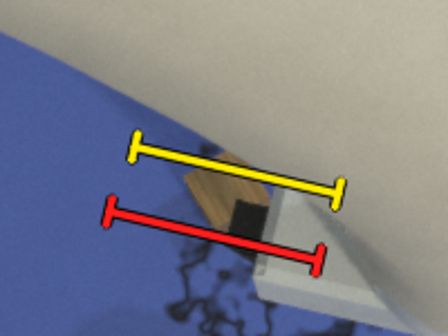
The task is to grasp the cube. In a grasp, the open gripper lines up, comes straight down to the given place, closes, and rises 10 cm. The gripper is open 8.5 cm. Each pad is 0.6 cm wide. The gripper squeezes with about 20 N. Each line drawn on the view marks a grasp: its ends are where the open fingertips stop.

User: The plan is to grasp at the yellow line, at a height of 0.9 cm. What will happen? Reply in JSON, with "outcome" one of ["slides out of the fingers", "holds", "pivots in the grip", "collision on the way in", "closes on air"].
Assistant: {"outcome": "slides out of the fingers"}
